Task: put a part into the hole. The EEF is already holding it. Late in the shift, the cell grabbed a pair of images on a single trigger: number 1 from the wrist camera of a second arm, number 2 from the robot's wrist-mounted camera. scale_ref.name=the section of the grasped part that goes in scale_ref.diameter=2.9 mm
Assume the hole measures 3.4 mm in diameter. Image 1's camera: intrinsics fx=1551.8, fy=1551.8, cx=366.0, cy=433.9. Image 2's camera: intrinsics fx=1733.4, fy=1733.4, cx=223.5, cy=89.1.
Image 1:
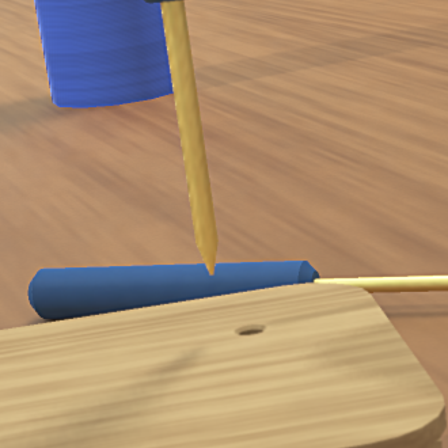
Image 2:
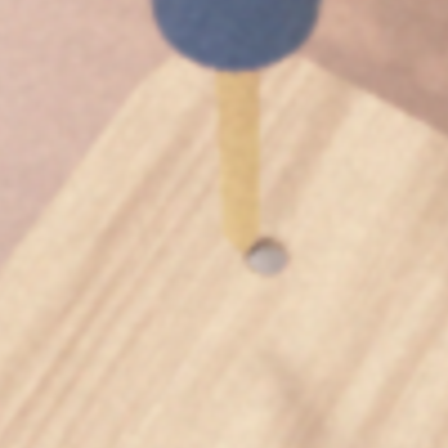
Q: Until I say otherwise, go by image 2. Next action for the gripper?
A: Move the part 2.2 mm right and 3.3 mm away from the camera. Then push it straight in.
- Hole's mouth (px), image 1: (250, 329)
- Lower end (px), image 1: (211, 274)
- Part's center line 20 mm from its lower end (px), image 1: (189, 118)
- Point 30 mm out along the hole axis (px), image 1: (218, 99)
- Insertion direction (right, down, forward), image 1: [0.10, 0.92, 0.37]
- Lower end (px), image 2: (241, 250)
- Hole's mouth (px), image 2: (268, 254)
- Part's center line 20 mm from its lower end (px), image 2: (238, 129)
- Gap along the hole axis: 8.0 mm
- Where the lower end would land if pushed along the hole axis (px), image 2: (240, 289)
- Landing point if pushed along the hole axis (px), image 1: (220, 333)
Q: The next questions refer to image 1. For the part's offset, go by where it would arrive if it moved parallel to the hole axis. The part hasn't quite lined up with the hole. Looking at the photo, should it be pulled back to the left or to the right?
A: It should be pulled back to the right.
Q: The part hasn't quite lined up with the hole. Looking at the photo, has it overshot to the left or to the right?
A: It has overshot to the left.
